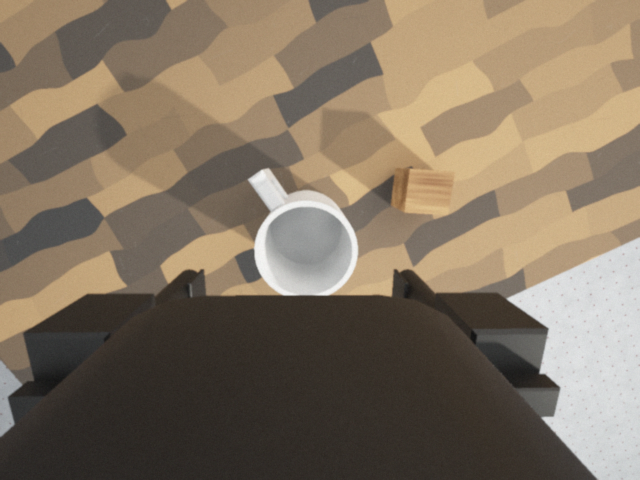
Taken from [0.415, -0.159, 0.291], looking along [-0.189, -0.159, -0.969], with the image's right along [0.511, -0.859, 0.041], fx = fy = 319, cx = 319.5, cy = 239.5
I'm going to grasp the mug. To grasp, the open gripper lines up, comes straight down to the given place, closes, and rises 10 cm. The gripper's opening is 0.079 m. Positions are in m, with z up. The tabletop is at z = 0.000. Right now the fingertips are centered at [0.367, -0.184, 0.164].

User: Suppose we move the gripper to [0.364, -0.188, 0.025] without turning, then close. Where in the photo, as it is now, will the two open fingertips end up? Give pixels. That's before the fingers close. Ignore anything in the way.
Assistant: [259, 231] and [351, 231]

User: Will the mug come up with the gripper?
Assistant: Yes
